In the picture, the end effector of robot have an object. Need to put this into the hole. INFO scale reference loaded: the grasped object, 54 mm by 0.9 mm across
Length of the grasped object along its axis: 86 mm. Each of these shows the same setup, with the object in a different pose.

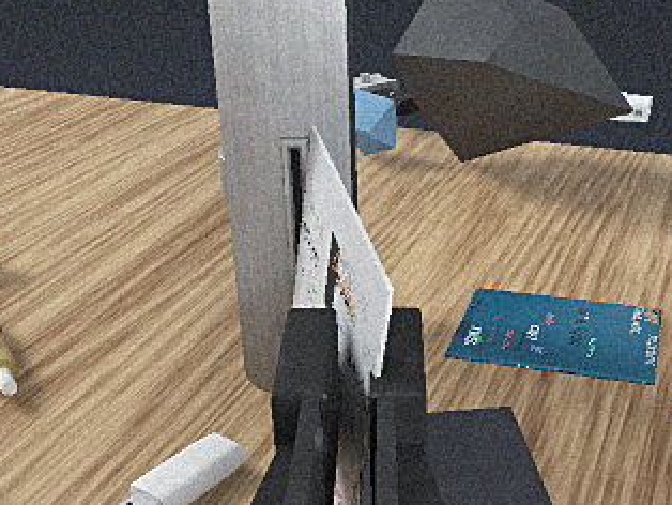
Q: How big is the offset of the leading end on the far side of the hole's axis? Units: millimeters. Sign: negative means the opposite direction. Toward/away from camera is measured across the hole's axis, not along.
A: -6.4
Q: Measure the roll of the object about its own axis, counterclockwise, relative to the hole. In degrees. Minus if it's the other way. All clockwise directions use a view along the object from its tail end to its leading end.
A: -9
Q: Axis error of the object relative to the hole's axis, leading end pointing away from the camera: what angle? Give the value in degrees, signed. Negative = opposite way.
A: 1
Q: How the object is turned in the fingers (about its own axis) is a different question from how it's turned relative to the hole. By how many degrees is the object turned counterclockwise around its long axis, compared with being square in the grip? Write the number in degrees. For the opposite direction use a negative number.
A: -9
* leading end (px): (301,236)
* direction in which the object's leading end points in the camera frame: [-0.21, -0.50, 0.84]

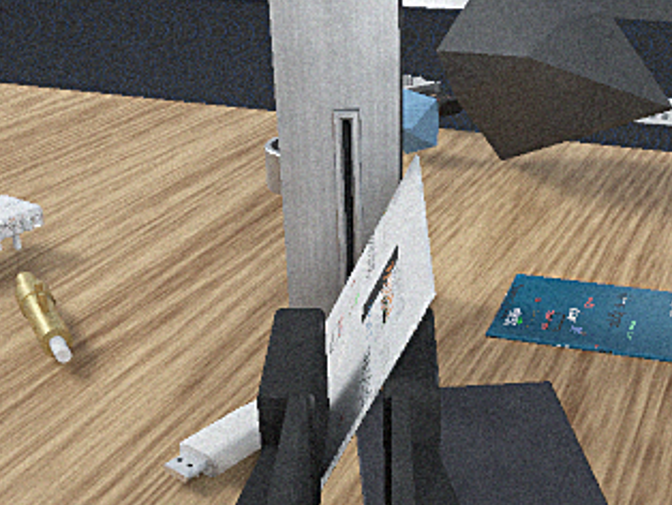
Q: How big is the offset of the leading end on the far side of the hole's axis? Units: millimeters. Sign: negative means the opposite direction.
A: 1.6
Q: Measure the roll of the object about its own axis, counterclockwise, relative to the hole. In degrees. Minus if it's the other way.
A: -28
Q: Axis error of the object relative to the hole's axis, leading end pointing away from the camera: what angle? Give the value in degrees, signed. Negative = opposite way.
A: 3
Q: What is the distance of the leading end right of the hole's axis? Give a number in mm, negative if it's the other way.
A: 4.1
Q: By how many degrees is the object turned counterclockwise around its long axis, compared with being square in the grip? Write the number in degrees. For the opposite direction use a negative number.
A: -28
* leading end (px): (364,253)
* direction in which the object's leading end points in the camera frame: [0.00, -0.44, 0.90]

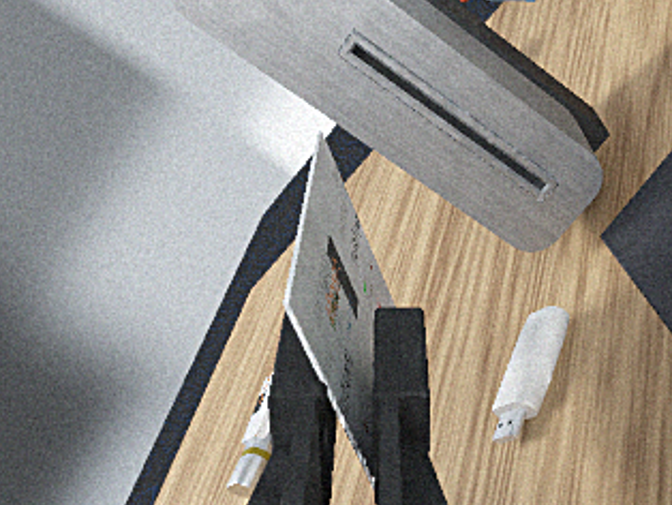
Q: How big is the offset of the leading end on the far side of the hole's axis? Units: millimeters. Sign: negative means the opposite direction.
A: 25.3
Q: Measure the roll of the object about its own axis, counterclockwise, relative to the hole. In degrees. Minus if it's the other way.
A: -33
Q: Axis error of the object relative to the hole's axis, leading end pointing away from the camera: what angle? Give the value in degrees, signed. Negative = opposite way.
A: 0
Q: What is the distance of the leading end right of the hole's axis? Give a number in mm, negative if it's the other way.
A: -22.1
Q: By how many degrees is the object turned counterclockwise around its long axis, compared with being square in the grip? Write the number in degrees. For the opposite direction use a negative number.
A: 20
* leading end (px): (363,233)
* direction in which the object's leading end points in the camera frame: [0.00, -0.51, 0.86]

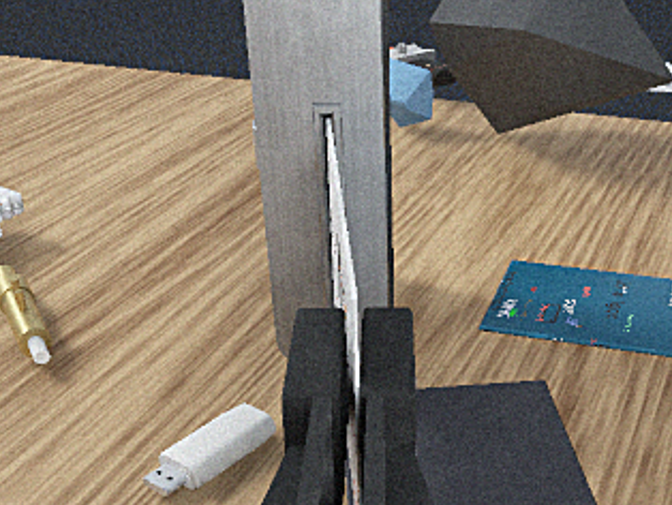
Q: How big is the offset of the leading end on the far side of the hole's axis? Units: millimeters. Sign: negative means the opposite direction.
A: -0.3
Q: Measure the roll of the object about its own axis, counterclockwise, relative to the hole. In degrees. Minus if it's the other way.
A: -1
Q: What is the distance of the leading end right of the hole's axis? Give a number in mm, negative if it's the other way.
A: 0.0
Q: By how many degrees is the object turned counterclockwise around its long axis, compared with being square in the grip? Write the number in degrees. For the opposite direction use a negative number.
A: 0
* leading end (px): (332,229)
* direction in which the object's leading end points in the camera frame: [-0.10, -0.53, 0.84]

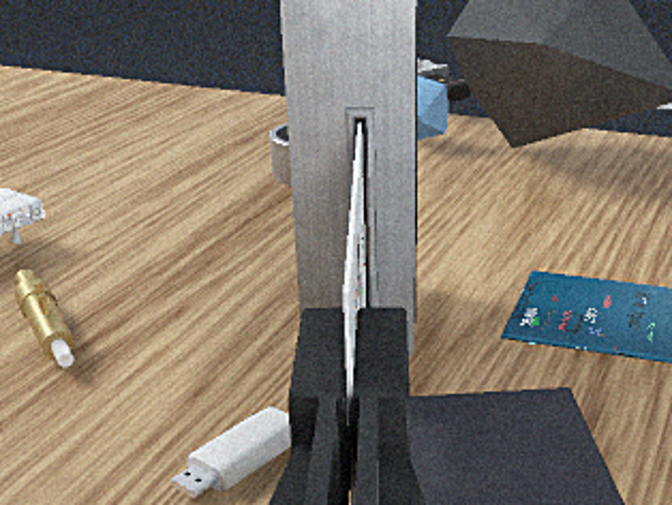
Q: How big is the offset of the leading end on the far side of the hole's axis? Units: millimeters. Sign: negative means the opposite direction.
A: 0.0
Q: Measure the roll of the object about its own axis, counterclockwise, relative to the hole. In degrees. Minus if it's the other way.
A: 0
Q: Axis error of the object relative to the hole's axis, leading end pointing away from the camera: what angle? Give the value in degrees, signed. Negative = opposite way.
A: 0
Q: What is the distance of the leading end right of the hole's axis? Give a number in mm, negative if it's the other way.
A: 0.0
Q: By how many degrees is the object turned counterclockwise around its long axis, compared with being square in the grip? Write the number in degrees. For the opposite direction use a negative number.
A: 0
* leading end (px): (362,233)
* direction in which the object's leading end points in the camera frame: [0.00, -0.51, 0.86]

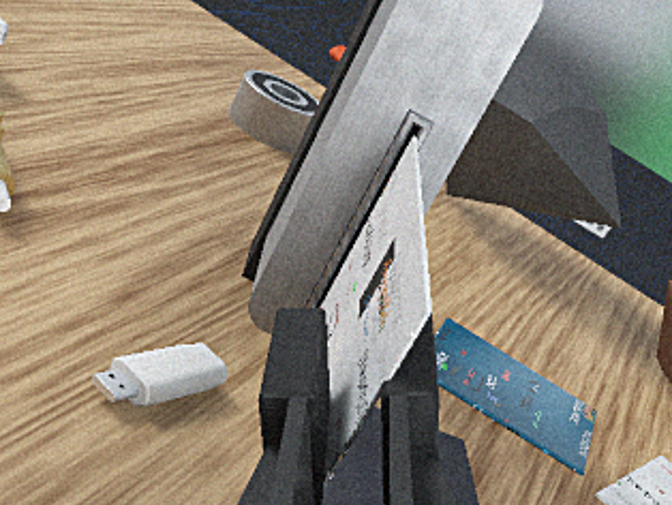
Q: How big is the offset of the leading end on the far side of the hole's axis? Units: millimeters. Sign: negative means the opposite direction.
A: 0.3
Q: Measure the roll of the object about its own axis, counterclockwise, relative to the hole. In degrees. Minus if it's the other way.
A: 0
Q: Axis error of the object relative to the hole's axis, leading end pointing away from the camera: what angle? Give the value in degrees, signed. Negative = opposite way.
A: 0
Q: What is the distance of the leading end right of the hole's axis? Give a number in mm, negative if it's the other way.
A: -0.4
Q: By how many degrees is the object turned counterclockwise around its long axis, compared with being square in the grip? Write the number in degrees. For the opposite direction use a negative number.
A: -28
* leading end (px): (361,234)
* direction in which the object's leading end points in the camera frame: [0.00, -0.51, 0.86]

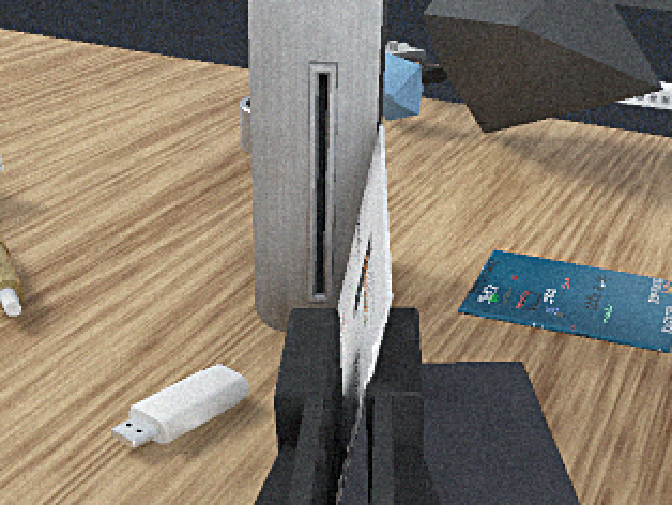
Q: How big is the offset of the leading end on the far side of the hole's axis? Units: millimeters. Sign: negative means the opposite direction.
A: 8.2
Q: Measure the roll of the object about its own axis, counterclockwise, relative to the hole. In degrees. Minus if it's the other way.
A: -10
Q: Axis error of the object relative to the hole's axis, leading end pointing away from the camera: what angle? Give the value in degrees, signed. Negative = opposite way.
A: 0
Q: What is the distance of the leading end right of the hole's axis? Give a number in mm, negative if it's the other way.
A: 9.5
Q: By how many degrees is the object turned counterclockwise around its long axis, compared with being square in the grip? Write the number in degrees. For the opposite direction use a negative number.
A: -14
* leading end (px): (356,233)
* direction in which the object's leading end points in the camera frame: [-0.02, -0.51, 0.86]
